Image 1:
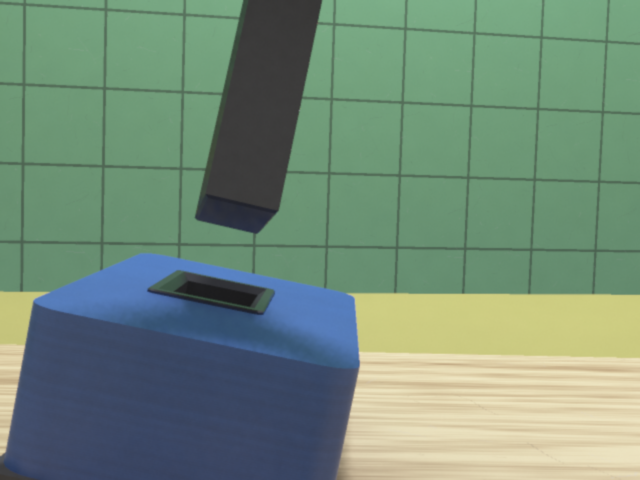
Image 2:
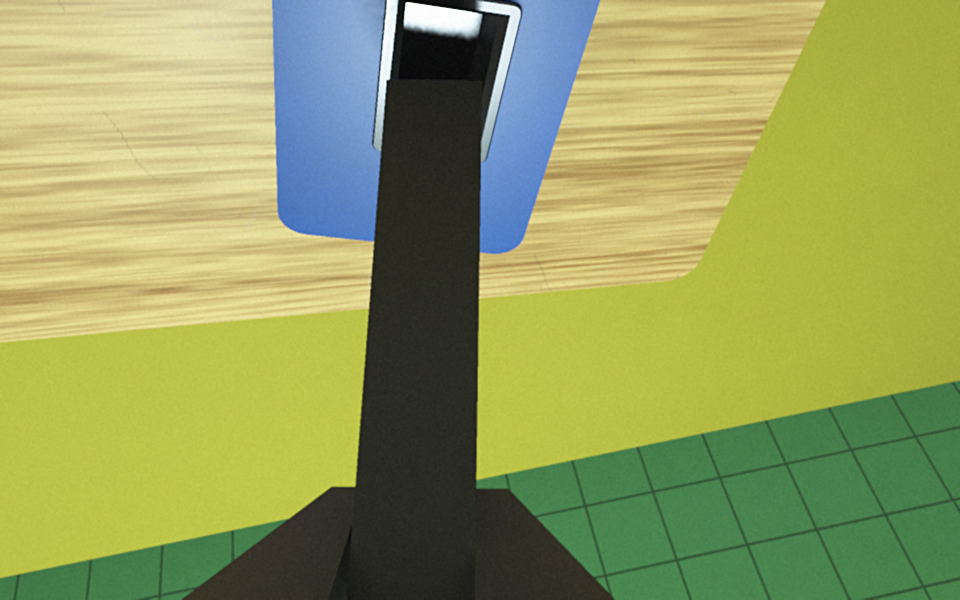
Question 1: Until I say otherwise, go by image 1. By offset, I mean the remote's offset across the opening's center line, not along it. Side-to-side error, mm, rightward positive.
0.8 mm
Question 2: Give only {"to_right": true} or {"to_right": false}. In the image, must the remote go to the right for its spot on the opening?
{"to_right": false}
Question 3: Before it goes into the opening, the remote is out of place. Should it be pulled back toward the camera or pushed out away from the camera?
Pushed out
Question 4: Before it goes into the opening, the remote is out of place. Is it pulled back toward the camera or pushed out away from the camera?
Pulled back
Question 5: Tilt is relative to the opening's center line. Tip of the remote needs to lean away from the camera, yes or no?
Yes
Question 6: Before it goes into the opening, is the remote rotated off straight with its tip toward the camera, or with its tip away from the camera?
It's rotated with its tip toward the camera.
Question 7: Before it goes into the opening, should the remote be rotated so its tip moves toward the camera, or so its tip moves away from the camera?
It should be rotated so its tip moves away from the camera.
